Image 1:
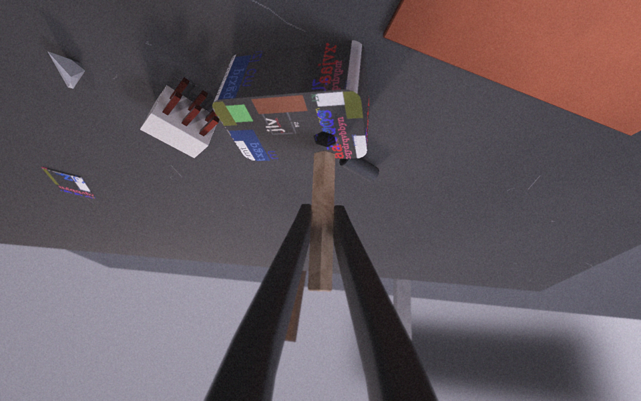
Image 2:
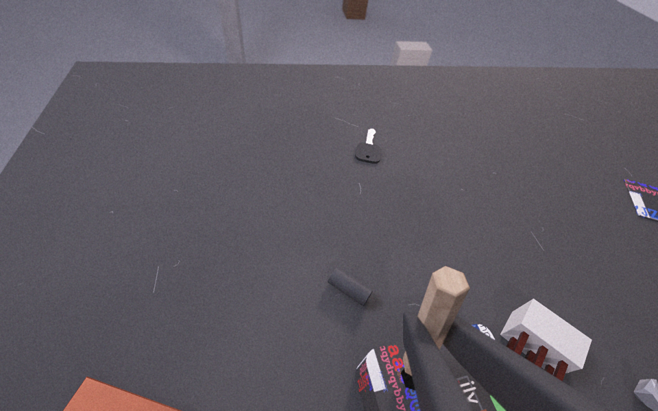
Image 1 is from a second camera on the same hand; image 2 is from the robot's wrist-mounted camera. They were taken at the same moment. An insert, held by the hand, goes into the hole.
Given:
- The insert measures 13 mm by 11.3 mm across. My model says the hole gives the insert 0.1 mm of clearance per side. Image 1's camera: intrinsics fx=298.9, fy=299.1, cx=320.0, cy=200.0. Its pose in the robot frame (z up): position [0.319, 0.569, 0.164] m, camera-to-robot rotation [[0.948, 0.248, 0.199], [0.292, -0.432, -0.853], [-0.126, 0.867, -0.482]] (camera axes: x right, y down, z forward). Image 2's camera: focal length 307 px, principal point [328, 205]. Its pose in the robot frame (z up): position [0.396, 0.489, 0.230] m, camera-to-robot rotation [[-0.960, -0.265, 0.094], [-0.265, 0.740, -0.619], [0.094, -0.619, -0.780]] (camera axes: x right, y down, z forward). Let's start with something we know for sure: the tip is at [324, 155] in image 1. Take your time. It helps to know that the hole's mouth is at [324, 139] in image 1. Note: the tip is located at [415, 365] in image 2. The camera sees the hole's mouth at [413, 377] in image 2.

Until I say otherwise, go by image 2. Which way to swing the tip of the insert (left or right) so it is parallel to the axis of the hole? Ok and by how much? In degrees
left, 5°
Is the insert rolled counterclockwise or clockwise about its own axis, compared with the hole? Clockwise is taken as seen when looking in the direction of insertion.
clockwise
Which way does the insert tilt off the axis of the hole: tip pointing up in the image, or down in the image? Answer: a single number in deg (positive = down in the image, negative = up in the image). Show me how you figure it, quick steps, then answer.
Tip at [415, 365]
50 mm back along its center line: [437, 311]
If it were straight, that would be at [457, 337]
The difference has a component of 27.5 px up in the image
At about 2.73 px/mm, that's 27.5 / 2.73 = 10.1 mm
Its tail end leans asin(10.1 / 50) = 12° that way, so its tip points down in the image
Answer: 12
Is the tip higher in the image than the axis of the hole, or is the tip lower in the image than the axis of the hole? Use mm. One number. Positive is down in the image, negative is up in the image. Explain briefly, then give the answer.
Tip at [415, 365], hole at [413, 377]
Gap along the axis ≈ 7.9 mm
Pushed straight in, it lands at [410, 368]
Its miss has a component of 8.2 px up in the image
Scale that way ≈ 2.2 px/mm
Offset = 8.2 / 2.2 = 3.7 mm
Answer: -3.7
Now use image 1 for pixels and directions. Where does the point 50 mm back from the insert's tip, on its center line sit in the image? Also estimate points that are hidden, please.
[321, 247]
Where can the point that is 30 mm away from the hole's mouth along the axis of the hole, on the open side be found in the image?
[317, 186]
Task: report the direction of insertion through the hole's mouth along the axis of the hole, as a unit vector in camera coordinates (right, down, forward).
[0.13, -0.87, 0.48]
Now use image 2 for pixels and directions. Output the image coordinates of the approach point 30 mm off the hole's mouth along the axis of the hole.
[434, 364]
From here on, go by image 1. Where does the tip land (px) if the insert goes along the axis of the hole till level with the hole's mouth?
[326, 144]
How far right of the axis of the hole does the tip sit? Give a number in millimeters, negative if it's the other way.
1.1
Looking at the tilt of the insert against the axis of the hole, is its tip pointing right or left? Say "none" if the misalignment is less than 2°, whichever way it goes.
left
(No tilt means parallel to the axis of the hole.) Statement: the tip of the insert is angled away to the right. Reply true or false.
false
